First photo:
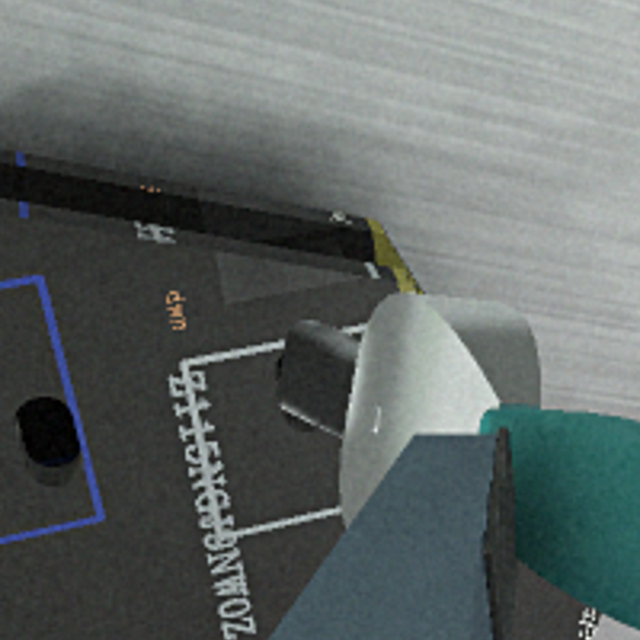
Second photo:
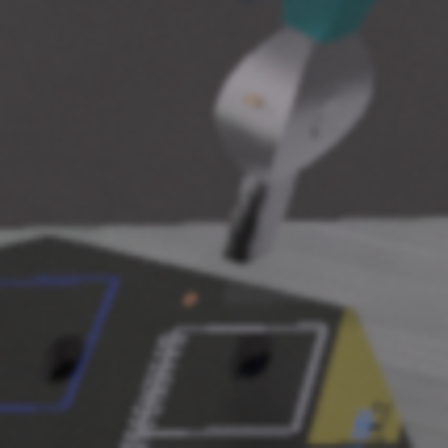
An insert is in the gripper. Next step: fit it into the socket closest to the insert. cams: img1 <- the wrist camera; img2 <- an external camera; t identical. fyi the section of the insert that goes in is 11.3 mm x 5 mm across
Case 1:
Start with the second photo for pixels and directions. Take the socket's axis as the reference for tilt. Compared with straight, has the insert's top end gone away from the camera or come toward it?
Away
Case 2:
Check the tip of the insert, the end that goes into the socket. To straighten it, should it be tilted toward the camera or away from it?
Away from it
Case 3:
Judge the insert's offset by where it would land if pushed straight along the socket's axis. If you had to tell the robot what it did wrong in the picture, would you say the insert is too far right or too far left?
I'd say it's too far right.
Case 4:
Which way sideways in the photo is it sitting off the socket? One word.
right
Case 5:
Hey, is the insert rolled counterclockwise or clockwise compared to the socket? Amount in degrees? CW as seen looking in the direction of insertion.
Clockwise, 24 degrees
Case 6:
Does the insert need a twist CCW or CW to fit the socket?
It needs a 24° twist CCW.
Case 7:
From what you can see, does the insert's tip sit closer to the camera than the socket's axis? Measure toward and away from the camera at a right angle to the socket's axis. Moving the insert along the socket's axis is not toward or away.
No
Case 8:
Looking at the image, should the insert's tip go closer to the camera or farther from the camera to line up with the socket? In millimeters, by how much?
Closer, 10.6 mm
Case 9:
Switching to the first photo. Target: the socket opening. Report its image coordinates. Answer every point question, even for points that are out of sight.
(306, 389)
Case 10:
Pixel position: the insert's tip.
(299, 365)
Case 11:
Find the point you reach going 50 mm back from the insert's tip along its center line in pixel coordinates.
(565, 484)
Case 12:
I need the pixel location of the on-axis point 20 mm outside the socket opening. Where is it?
(335, 472)
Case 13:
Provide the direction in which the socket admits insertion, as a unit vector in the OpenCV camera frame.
[-0.36, -0.47, 0.81]
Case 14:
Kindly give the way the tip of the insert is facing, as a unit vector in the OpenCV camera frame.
[-0.67, -0.22, 0.71]
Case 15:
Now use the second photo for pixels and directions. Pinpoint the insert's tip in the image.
(246, 251)
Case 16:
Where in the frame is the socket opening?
(251, 354)
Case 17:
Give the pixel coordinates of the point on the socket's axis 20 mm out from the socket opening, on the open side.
(236, 249)
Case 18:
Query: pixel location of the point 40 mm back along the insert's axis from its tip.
(317, 32)
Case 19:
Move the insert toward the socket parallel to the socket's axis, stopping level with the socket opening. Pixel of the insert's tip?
(256, 315)
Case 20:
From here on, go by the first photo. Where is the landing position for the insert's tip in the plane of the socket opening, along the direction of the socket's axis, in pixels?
(282, 318)
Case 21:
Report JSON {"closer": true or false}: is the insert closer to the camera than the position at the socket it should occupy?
{"closer": true}
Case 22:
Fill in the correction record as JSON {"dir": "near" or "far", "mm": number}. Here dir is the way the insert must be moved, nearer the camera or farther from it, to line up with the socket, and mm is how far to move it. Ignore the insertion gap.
{"dir": "far", "mm": 10.7}
